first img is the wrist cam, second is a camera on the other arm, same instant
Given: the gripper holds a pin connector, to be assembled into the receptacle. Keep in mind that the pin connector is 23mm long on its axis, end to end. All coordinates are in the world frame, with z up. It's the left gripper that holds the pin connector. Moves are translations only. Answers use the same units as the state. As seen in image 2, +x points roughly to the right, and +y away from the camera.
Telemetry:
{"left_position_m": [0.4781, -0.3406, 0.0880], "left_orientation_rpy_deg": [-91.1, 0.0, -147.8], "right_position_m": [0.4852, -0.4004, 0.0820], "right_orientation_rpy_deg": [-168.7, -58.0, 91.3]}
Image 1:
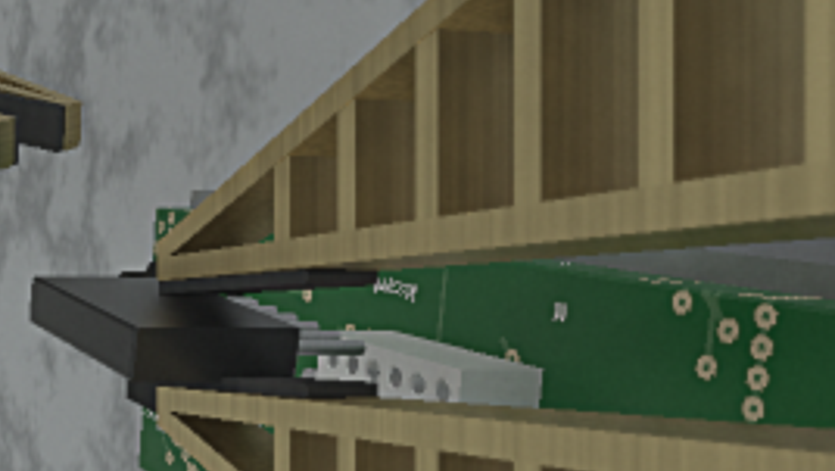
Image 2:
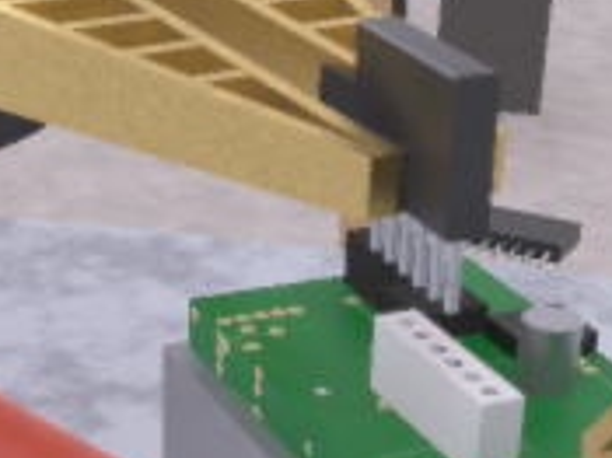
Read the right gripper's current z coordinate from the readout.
0.0820
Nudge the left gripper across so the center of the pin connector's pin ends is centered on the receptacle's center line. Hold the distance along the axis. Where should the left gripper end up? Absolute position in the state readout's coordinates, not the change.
[0.4825, -0.3389, 0.0880]
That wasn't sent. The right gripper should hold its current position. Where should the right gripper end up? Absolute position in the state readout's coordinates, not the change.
[0.4852, -0.4004, 0.0820]
